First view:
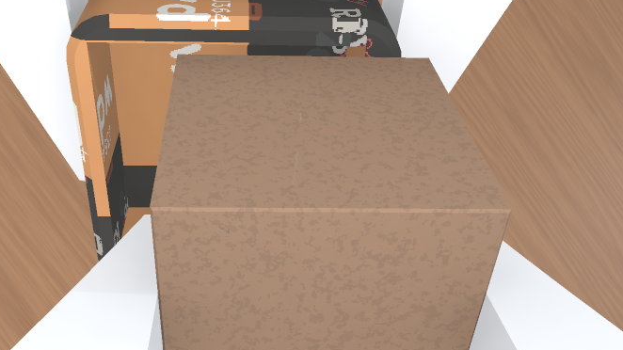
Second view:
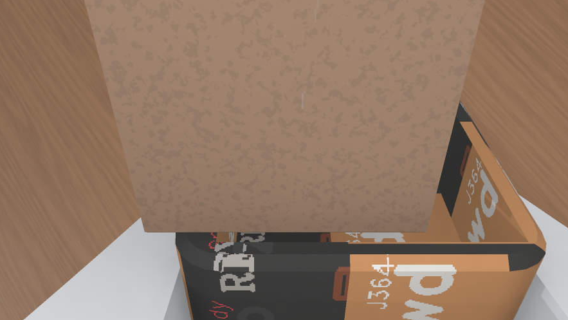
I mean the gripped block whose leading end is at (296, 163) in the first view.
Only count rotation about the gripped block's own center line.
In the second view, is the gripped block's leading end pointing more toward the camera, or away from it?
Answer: Away

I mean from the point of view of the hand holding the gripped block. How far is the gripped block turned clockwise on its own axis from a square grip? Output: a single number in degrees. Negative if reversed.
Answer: 0

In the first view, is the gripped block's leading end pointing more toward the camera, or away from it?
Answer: Away
